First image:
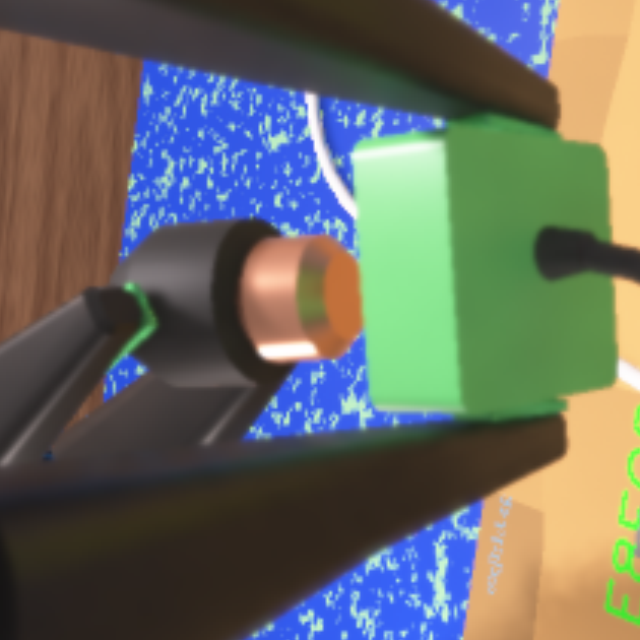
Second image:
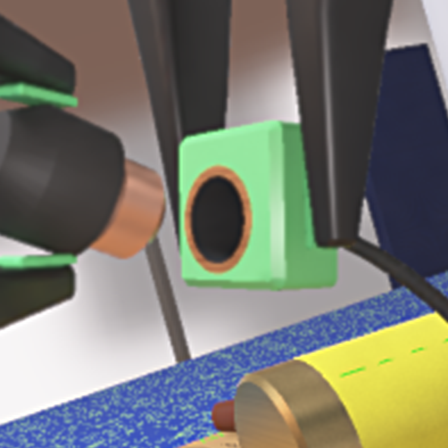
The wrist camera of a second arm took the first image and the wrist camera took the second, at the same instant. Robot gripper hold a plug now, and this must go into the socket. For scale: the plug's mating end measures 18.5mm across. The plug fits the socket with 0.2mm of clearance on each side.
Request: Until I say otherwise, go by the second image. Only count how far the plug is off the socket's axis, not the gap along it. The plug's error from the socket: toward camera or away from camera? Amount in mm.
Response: Toward camera, 4 mm.
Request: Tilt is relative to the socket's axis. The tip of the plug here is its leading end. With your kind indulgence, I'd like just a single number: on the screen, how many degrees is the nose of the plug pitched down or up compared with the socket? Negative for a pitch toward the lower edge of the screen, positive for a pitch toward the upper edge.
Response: -18°
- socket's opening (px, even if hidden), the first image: (453, 260)
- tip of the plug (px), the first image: (346, 295)
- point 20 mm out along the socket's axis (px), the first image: (348, 267)
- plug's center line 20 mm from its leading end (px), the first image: (226, 303)
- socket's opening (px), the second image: (216, 219)
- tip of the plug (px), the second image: (145, 218)
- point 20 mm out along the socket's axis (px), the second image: (137, 219)
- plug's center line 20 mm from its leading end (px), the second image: (58, 183)
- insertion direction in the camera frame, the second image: [0.83, -0.01, 0.55]
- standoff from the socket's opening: 21 mm
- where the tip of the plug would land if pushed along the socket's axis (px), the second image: (228, 219)
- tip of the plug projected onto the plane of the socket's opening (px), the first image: (455, 290)
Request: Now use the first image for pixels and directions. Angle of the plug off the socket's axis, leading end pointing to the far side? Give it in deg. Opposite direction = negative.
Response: +18
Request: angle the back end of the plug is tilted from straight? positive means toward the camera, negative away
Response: +18°
